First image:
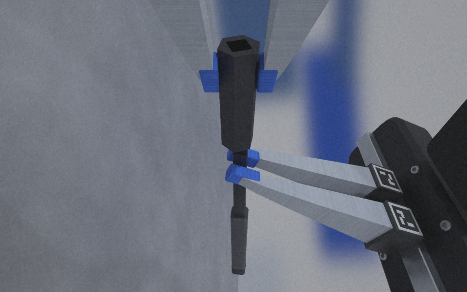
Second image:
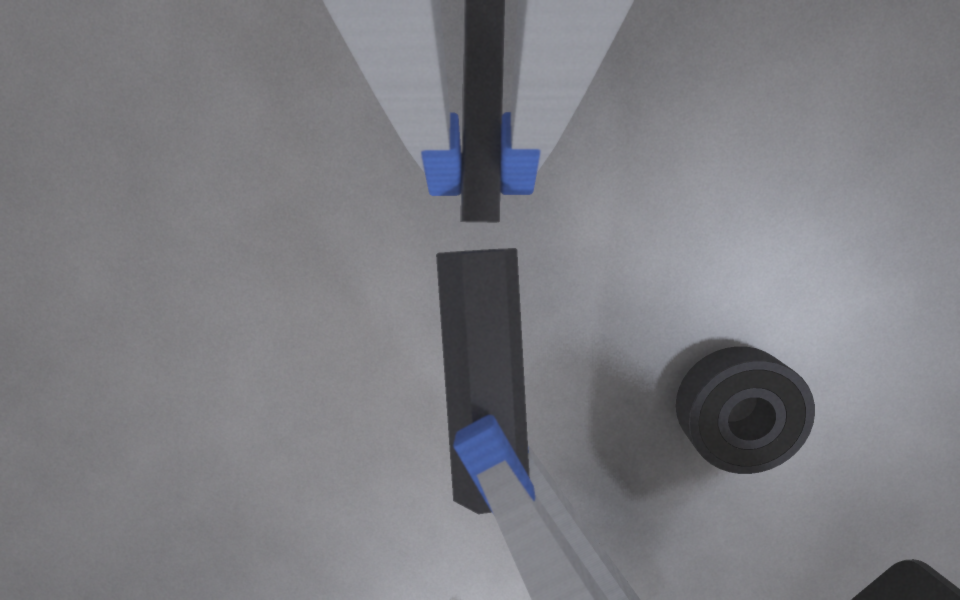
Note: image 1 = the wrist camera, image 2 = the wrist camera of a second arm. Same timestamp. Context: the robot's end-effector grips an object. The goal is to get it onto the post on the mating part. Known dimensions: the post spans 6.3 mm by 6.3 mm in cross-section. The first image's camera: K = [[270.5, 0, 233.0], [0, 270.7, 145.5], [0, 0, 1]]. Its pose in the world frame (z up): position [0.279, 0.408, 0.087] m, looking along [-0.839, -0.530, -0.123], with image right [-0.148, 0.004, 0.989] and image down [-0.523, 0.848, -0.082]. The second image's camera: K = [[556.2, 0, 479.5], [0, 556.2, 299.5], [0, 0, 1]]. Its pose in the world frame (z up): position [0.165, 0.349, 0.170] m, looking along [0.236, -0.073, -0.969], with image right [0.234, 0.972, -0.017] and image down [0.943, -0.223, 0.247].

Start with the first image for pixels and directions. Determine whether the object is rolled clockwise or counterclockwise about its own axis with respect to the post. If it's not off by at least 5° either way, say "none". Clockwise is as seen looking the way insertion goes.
counterclockwise

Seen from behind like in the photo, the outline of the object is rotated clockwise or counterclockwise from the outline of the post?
counterclockwise

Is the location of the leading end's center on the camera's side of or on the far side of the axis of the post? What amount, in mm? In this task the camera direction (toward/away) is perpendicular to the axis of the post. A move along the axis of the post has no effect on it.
far side, 0.4 mm

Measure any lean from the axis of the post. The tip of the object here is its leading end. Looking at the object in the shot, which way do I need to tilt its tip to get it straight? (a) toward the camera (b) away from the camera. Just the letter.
a

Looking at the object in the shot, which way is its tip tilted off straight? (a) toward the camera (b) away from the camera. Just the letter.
b
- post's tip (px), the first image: (240, 149)
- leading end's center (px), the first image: (237, 141)
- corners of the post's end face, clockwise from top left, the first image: (234, 144), (248, 145), (246, 155), (232, 154)
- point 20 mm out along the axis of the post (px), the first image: (241, 114)
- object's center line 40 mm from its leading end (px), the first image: (238, 59)
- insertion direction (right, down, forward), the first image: [0.01, 0.72, 0.69]
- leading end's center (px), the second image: (477, 250)
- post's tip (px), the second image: (479, 222)
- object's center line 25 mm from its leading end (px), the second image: (485, 390)
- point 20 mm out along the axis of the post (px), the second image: (477, 337)
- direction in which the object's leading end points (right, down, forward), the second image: [-0.06, -0.99, -0.10]
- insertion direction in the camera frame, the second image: [0.02, -0.99, -0.11]
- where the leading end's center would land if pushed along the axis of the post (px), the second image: (477, 222)
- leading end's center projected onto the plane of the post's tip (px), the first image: (237, 149)

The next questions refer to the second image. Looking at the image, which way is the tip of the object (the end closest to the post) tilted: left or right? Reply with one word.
left

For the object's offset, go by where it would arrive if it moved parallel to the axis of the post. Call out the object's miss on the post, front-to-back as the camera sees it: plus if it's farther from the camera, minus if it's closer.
+1.5 mm

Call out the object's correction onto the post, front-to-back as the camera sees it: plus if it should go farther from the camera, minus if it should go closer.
-1.5 mm
